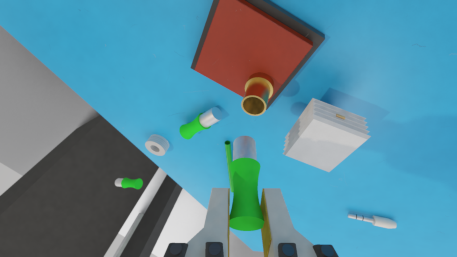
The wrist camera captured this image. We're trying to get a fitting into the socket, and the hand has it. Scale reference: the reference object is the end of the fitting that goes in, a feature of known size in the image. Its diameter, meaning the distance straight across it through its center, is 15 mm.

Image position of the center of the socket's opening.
(253, 106)
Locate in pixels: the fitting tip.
(244, 142)
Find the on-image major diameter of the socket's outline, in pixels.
22
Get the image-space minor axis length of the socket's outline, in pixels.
17
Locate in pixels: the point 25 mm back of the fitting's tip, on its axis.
(245, 174)
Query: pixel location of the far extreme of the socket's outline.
(251, 113)
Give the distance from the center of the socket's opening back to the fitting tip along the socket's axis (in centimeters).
2.33
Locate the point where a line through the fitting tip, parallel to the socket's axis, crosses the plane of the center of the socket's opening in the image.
(251, 120)
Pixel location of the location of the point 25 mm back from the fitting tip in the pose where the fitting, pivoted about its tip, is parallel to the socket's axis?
(235, 172)
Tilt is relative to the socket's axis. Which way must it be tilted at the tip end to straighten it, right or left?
right
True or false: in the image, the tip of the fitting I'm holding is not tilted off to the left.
False
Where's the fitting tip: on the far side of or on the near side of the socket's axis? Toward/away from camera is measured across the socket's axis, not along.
far side
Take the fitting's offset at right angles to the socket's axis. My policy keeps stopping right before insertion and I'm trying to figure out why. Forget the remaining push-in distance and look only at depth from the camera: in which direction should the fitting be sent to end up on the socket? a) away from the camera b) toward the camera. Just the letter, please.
b
